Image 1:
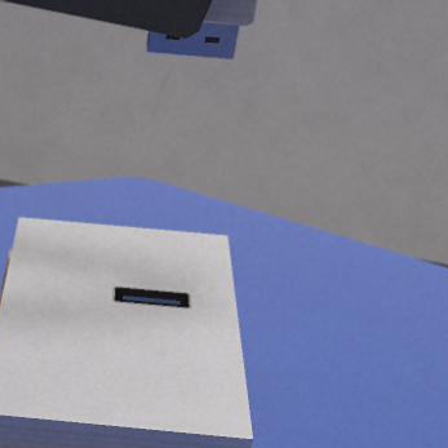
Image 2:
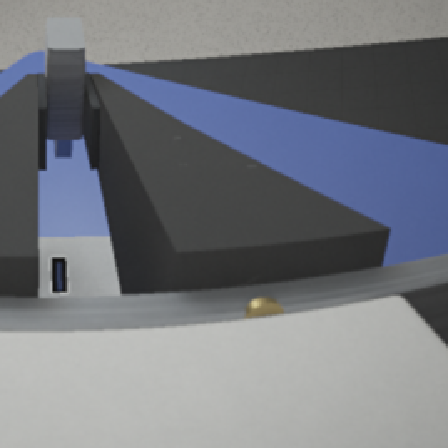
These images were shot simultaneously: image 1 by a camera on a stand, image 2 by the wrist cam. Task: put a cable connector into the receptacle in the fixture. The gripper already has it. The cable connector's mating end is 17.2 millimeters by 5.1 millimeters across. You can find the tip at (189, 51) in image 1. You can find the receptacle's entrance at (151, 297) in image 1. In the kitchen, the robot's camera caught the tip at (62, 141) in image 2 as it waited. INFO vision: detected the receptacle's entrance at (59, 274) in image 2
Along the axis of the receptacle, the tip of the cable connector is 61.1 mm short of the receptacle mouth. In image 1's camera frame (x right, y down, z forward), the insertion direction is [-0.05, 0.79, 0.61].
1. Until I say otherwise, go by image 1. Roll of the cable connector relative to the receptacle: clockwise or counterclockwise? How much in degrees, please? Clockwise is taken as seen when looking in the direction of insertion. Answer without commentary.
0°

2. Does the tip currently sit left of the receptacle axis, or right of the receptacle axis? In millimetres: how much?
0.2 mm right

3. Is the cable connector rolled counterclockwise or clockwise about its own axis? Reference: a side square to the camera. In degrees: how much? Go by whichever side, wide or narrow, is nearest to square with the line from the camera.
5° counterclockwise
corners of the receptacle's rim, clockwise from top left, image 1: (115, 287), (188, 293), (189, 308), (114, 301)
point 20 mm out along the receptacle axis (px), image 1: (162, 227)
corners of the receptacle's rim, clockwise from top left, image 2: (50, 257), (66, 257), (68, 292), (51, 293)
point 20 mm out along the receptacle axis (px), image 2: (60, 237)
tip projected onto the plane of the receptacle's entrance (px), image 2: (58, 274)
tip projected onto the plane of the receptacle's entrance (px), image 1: (152, 296)
